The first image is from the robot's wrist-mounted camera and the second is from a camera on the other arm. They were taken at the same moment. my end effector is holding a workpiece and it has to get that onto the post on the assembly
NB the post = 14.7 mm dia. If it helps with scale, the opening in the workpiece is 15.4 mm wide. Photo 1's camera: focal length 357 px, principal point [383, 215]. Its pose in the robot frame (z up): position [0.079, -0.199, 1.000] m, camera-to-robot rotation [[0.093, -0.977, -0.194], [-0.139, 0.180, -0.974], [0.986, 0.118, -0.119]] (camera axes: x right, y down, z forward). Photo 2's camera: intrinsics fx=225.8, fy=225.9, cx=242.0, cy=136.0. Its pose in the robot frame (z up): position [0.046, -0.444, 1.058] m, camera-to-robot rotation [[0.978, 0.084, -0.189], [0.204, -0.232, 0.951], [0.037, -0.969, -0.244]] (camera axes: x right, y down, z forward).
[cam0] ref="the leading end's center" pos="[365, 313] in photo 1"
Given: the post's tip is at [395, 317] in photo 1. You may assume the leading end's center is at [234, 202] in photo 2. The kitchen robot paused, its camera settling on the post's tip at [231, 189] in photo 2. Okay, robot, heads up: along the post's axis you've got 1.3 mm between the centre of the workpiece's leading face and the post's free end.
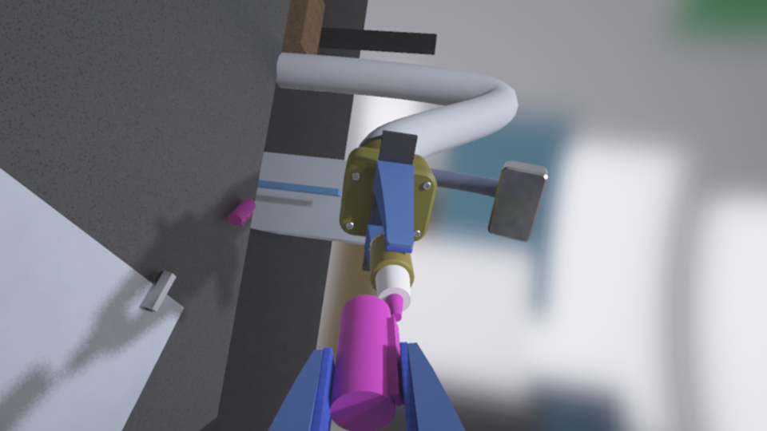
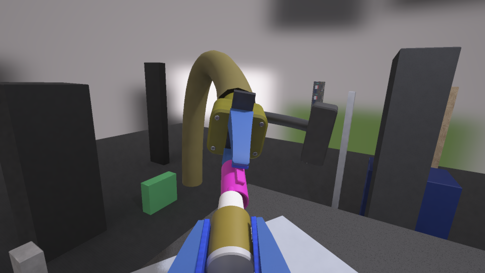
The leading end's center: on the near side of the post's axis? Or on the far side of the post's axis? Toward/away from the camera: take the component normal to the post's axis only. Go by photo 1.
Near side
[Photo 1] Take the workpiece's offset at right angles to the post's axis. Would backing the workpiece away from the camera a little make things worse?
No
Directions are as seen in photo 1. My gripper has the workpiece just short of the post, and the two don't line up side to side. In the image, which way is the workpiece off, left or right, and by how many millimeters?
Left, 11.0 mm
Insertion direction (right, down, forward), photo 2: [0.04, 0.42, -0.90]
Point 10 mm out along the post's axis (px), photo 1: [397, 337]
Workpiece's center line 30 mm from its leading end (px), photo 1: [363, 386]
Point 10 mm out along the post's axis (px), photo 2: [231, 179]
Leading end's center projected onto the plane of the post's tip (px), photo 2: [234, 203]
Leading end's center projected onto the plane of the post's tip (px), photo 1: [366, 311]
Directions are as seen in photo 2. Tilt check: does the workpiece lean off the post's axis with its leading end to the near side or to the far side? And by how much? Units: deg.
0 degrees
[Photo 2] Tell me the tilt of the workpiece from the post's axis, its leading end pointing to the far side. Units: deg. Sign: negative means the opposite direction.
0
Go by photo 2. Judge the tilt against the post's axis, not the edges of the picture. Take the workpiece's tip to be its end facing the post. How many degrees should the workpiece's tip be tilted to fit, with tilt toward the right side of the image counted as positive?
-2°
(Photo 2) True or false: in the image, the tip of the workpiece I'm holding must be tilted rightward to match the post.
False
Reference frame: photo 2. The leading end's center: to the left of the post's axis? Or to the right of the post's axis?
Right
